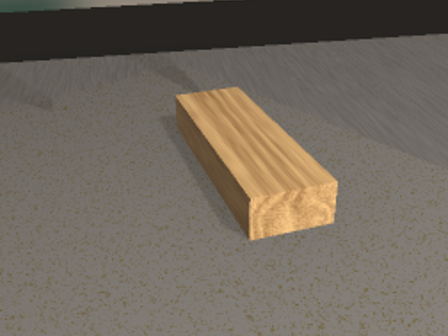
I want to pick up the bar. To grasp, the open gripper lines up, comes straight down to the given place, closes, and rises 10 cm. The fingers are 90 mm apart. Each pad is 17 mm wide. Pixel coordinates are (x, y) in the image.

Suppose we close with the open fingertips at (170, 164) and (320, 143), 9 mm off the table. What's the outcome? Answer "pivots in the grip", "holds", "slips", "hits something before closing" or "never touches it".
holds
